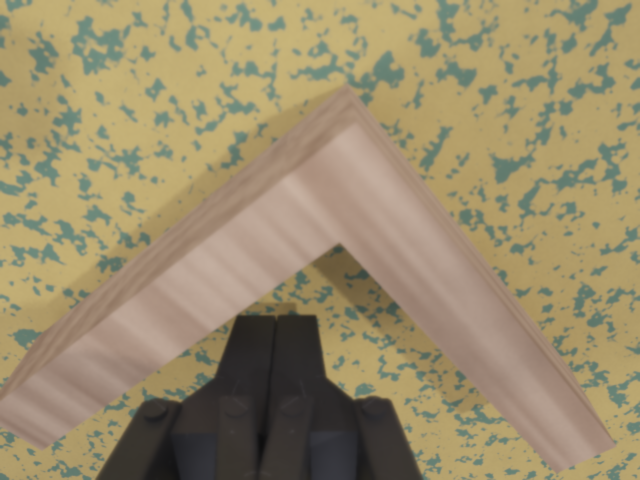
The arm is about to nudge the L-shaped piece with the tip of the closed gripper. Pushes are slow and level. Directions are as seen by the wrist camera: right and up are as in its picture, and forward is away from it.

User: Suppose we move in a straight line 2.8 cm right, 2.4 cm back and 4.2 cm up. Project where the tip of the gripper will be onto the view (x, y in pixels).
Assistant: (406, 164)

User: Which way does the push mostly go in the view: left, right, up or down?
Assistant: up

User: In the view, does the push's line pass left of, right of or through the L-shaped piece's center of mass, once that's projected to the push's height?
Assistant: Through it

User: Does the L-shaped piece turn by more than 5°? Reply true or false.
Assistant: false

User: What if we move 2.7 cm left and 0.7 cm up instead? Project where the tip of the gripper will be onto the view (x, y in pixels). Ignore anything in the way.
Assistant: (170, 319)

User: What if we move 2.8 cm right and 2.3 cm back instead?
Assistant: (404, 370)
